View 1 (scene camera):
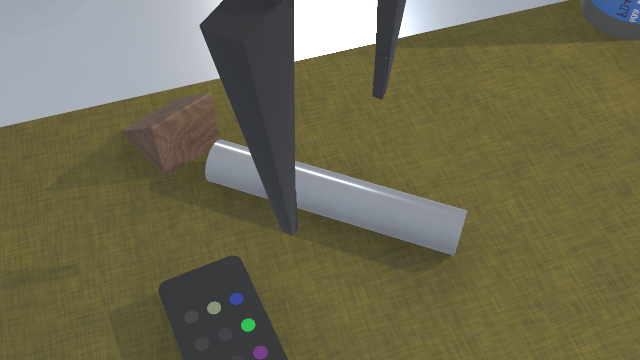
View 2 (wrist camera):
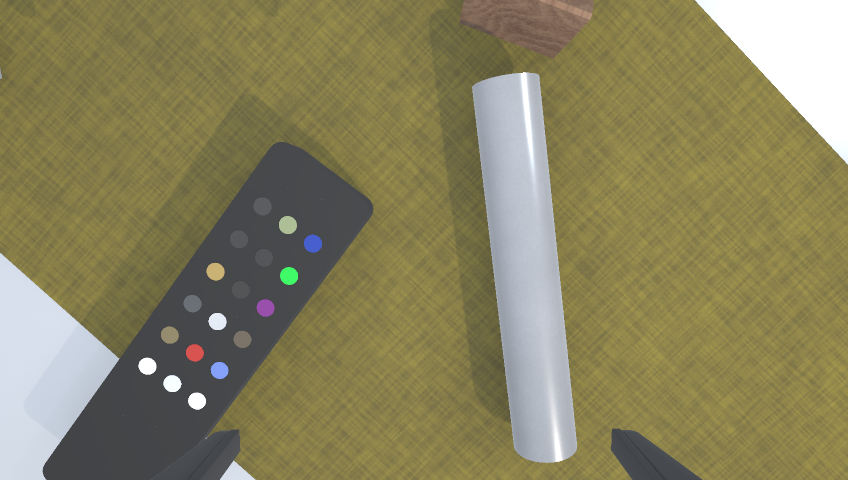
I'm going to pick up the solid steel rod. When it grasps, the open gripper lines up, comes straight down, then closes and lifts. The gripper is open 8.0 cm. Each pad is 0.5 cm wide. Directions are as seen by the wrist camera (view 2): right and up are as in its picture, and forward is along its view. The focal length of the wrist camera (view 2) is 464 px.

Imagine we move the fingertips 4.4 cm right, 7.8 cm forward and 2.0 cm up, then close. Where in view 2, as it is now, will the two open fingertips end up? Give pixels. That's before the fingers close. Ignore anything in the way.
(434, 299) and (642, 298)

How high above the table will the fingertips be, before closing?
2.2 cm

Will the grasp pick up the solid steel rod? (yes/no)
no
